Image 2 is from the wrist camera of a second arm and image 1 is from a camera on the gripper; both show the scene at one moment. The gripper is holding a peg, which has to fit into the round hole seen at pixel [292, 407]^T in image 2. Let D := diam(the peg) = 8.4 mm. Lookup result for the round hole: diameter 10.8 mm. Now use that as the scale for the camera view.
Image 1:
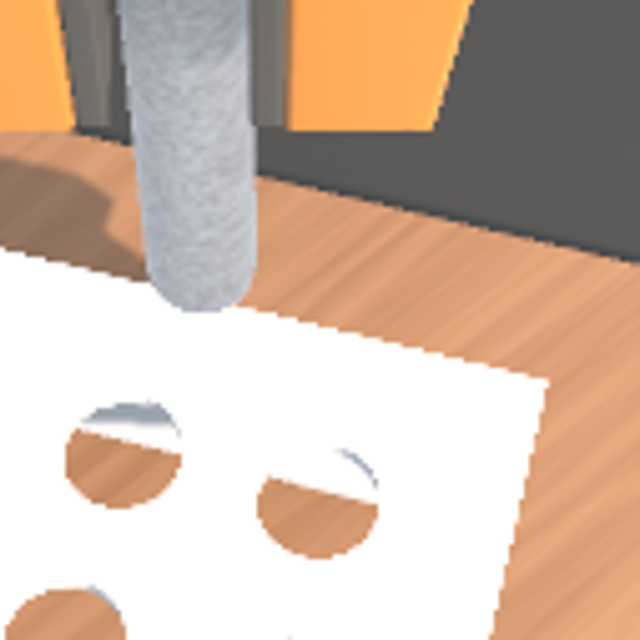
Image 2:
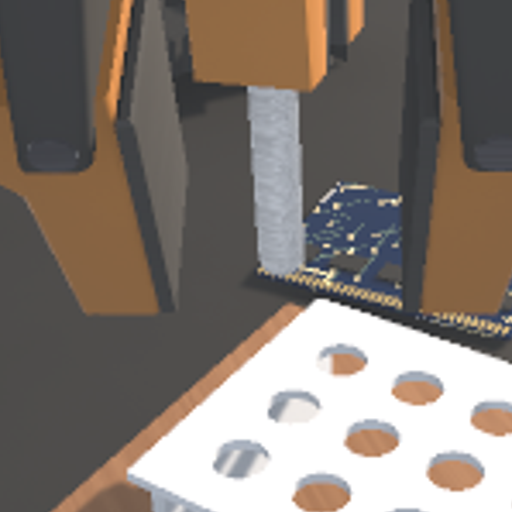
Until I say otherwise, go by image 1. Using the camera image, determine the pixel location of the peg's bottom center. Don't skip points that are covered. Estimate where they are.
[202, 284]
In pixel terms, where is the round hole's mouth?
[121, 450]
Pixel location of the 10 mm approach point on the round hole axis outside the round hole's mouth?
[114, 405]
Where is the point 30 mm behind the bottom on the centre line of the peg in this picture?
[190, 82]
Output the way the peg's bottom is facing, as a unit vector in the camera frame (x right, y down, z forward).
[0.02, 0.46, 0.89]
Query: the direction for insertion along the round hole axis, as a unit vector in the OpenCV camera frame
[0.02, 0.45, 0.89]
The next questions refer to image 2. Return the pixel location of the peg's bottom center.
[282, 272]
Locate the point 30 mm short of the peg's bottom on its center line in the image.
[274, 125]
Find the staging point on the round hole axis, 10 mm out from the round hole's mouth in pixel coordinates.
[291, 365]
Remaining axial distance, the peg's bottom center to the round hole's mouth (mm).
25 mm
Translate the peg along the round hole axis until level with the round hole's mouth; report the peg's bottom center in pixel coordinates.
[286, 380]
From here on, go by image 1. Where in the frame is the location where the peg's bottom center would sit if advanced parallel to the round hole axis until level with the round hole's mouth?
[209, 409]
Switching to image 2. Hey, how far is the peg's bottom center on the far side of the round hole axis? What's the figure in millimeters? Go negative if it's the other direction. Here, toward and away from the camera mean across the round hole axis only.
8
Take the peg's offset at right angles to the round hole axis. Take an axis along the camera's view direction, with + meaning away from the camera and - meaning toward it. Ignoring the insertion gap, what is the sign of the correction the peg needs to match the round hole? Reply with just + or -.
-
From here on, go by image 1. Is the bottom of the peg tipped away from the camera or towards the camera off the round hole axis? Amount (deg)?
towards, 1°
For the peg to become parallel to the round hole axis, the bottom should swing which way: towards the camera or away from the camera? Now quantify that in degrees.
away, 1°
